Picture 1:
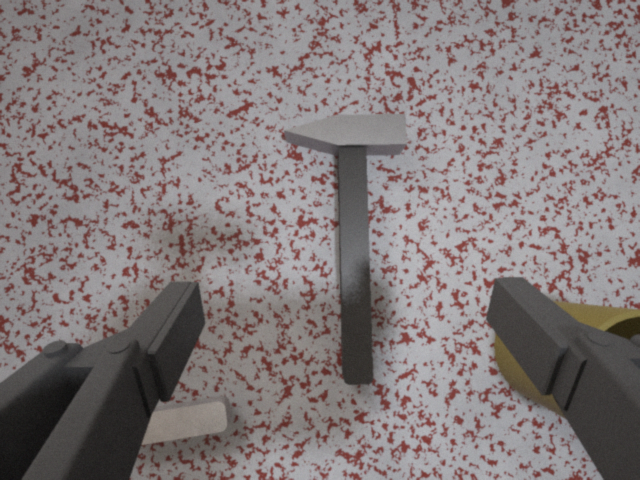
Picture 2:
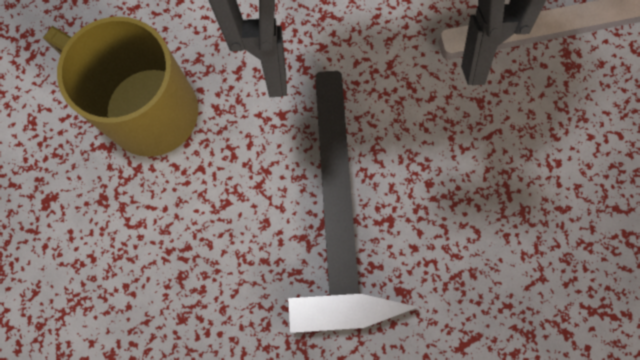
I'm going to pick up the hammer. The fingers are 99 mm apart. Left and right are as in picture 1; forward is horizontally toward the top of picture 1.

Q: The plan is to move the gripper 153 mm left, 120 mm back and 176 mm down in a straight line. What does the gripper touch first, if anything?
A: The wrench
